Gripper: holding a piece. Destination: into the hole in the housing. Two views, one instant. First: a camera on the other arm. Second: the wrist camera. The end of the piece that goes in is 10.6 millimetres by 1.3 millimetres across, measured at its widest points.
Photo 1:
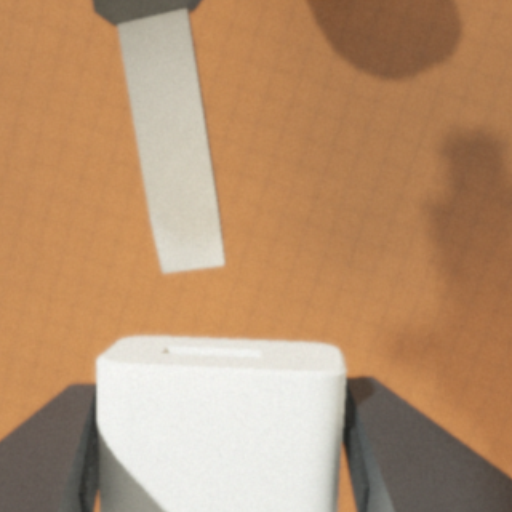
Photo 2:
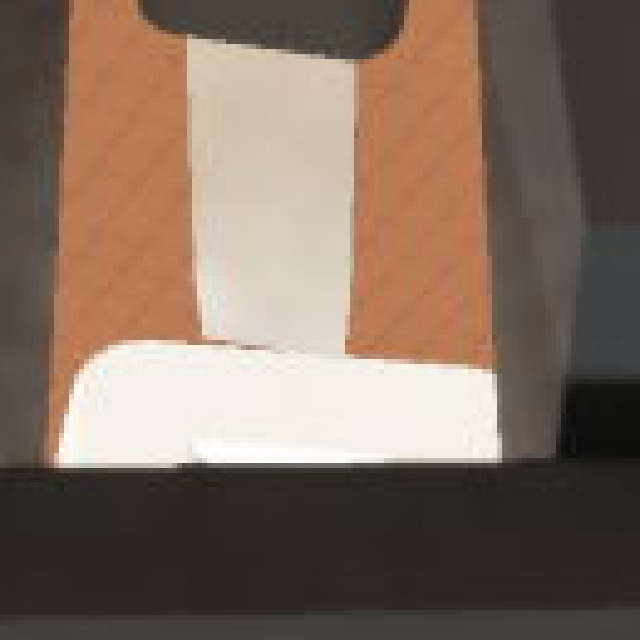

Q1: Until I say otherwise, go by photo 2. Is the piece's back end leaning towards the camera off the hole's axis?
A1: Yes
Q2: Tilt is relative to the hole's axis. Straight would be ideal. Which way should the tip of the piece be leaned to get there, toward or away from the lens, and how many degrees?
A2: Toward the lens, 3°
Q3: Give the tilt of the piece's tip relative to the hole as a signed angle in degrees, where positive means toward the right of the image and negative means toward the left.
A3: +10°
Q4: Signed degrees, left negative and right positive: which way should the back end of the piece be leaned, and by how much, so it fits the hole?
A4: +10°
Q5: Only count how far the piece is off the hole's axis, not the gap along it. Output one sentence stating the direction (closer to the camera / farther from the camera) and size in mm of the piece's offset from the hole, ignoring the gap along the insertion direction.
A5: The piece is 2.0 mm farther from the camera.
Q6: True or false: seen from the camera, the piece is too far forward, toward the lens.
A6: False
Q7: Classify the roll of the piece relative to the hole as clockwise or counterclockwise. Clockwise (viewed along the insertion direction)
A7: Clockwise
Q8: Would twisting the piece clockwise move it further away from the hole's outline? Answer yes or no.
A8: Yes
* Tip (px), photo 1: (193, 268)
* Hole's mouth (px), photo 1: (211, 351)
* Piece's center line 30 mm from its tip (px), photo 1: (160, 59)
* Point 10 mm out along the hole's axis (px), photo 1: (213, 284)
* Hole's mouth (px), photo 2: (289, 481)
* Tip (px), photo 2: (273, 344)
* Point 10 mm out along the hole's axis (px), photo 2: (316, 405)
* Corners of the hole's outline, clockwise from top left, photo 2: (199, 449), (378, 464), (380, 513), (198, 498)
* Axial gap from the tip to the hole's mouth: 11.9 mm
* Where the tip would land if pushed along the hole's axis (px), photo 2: (244, 436)
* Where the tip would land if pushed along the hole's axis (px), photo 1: (192, 346)
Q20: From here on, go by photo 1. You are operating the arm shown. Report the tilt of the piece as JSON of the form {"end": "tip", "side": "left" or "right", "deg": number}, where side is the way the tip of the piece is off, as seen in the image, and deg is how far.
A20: {"end": "tip", "side": "right", "deg": 10}
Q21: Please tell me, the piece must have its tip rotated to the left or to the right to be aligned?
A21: To the left.
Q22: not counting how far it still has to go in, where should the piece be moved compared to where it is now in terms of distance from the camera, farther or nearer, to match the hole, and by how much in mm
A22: nearer, 3.5 mm
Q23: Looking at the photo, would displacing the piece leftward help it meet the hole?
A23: No
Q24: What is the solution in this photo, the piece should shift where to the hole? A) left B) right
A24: B
